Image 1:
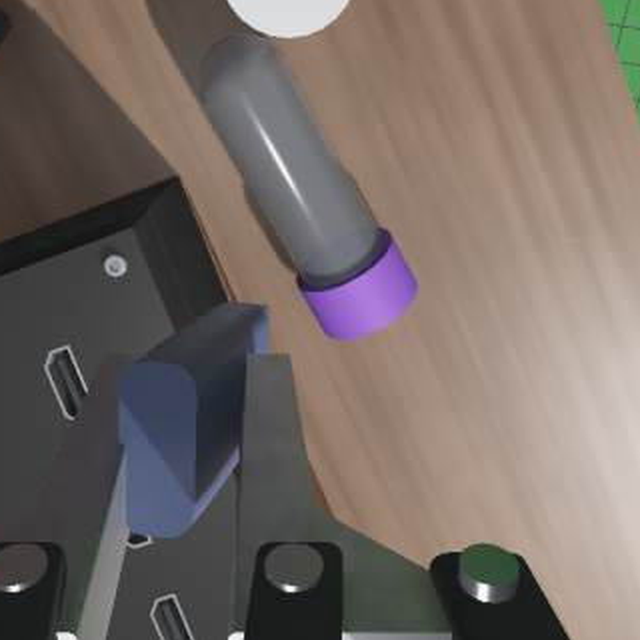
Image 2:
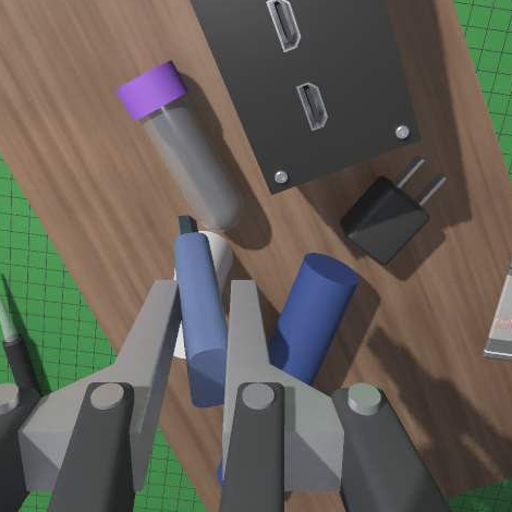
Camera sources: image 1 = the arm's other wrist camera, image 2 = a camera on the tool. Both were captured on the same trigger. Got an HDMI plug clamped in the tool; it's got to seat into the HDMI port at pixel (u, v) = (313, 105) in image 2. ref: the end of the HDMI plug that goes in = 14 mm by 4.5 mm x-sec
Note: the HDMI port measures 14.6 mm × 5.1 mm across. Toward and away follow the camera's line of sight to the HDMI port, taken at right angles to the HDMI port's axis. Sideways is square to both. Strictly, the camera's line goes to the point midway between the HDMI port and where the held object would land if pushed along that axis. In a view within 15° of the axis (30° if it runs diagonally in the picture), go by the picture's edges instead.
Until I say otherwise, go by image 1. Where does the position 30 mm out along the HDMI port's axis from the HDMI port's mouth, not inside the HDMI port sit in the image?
(16, 464)

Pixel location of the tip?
(253, 352)

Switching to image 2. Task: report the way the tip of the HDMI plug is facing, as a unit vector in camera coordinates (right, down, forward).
[-0.21, -0.51, 0.83]

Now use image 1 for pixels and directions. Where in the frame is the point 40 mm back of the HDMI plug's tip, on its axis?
(162, 443)

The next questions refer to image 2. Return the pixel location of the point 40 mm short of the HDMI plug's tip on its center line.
(210, 371)

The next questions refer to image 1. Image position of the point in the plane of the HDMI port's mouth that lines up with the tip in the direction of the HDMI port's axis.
(269, 276)

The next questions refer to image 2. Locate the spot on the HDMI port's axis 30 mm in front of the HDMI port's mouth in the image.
(334, 140)

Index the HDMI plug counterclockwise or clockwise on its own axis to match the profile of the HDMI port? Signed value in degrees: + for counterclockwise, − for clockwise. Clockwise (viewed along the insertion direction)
21

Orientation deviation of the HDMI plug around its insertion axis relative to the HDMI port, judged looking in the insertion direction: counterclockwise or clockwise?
clockwise

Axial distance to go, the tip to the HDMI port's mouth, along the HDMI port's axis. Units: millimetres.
38 mm

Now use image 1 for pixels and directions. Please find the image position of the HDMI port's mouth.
(69, 386)

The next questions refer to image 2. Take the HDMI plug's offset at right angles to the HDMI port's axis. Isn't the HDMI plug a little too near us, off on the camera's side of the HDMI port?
No

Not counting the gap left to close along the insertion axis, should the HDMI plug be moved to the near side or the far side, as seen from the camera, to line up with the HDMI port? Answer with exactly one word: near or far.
near

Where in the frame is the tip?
(188, 235)

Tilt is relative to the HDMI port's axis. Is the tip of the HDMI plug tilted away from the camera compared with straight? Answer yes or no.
no

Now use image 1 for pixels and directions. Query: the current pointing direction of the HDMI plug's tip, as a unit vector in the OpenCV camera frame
[0.21, 0.01, 0.98]

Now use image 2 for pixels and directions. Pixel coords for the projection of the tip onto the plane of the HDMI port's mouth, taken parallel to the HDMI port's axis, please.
(194, 173)
